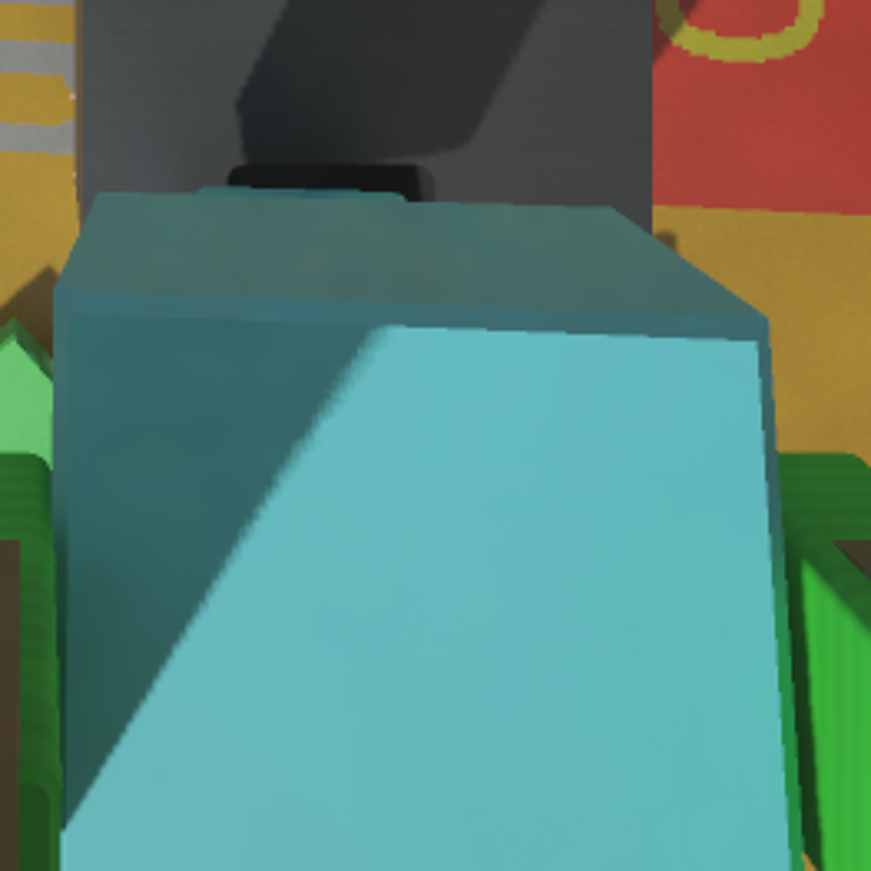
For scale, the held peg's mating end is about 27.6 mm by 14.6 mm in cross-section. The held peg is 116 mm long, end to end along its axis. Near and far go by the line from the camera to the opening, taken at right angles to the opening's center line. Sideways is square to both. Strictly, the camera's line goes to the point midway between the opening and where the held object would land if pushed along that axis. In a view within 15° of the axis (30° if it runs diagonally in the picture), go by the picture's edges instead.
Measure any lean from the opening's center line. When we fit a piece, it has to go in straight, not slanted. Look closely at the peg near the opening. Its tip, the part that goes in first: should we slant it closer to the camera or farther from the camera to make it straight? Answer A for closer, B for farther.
A

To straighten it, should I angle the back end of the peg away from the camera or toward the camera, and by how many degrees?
Away from the camera, 12 degrees

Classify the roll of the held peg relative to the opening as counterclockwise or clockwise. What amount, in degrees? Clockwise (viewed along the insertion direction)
0°
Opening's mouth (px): (330, 220)
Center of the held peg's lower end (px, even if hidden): (299, 247)
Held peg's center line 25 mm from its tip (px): (311, 293)
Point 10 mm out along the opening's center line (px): (346, 248)
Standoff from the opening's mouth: 10 mm
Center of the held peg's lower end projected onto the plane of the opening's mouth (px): (286, 220)
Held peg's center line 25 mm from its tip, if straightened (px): (340, 331)
